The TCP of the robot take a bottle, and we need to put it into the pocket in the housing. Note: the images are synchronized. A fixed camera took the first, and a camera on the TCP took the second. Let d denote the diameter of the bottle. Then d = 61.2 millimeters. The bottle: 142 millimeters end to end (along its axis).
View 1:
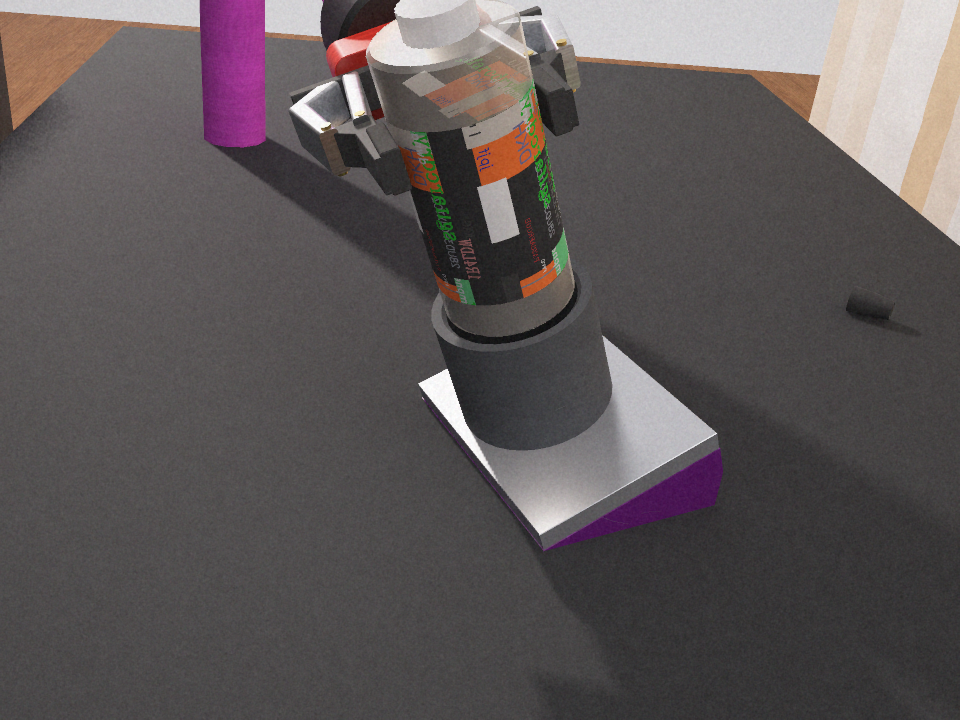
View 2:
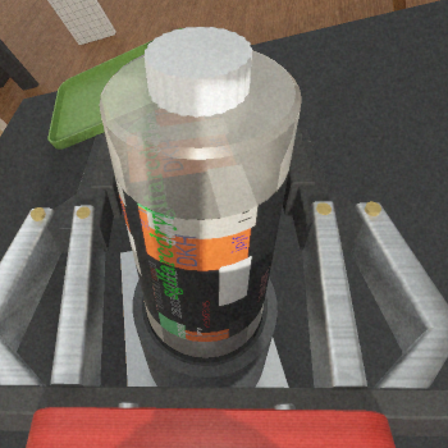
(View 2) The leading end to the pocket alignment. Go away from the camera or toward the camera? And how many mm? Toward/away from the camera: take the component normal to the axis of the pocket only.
0.2 mm away
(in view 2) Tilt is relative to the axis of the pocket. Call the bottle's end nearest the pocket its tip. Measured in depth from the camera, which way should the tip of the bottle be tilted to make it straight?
Away from the camera
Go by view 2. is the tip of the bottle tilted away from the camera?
no
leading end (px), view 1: [510, 296]
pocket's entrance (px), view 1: [510, 298]
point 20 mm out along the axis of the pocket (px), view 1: [501, 263]
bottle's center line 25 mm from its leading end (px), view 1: [498, 252]
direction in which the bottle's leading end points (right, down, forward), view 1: [0.22, 0.74, 0.63]
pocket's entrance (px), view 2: [204, 299]
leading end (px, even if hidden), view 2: [203, 299]
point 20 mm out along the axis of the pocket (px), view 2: [203, 280]
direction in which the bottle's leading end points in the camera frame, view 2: [0.05, 0.72, 0.69]
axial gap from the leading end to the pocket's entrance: 1.0 mm
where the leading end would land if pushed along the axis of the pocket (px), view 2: [203, 300]
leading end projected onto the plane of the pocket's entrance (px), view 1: [510, 297]
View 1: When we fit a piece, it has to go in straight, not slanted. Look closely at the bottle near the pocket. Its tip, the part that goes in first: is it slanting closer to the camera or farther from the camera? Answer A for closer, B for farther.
B
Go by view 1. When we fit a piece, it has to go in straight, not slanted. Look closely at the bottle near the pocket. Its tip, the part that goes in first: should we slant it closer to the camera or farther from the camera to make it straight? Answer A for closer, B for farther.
A
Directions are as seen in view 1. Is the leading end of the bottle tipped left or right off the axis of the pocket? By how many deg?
0 degrees
